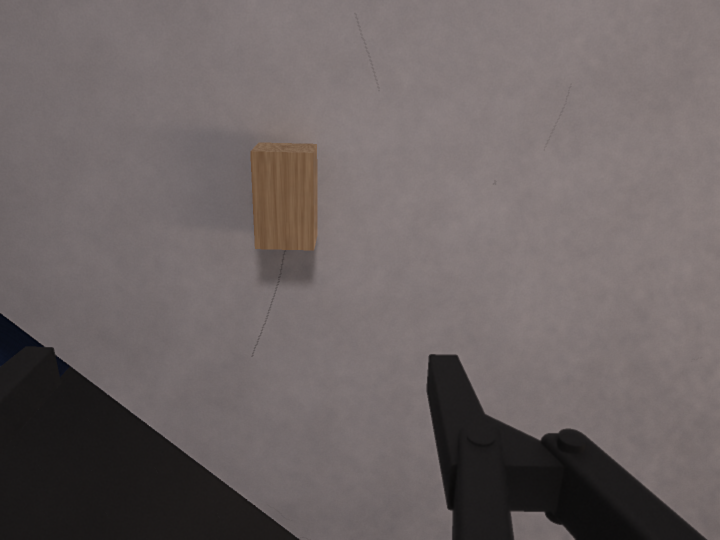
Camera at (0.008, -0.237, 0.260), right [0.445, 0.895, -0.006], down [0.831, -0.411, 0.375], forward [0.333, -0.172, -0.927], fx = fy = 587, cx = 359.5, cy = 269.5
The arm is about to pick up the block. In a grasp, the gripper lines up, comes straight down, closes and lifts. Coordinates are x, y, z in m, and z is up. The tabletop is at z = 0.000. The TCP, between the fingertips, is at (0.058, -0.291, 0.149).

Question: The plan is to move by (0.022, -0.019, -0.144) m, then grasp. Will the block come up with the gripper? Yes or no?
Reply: No

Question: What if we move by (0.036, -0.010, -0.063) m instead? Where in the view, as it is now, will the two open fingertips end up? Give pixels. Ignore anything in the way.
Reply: (189, 360) and (425, 365)

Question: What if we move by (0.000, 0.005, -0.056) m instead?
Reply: (158, 263) and (423, 268)

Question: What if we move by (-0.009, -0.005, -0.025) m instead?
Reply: (68, 296) and (387, 302)

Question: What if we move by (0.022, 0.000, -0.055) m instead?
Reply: (183, 330) and (437, 335)

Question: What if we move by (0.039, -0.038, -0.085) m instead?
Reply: (146, 365) and (355, 369)

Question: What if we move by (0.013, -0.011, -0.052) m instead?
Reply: (135, 322) and (394, 327)
